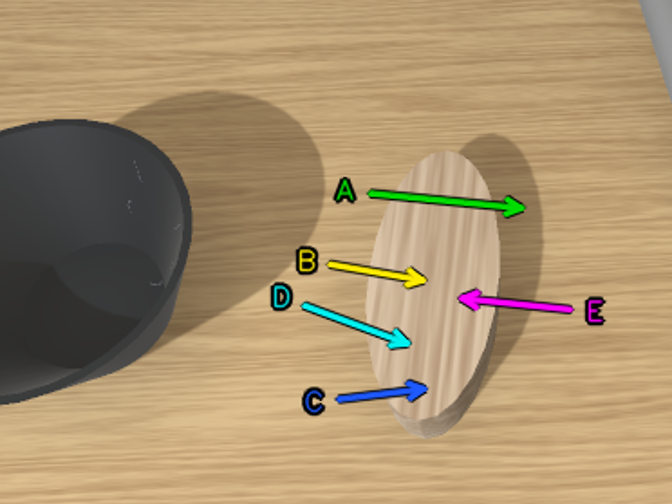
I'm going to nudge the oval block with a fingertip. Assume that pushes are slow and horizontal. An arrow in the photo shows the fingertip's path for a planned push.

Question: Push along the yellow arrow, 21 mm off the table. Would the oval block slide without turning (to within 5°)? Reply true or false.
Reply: true
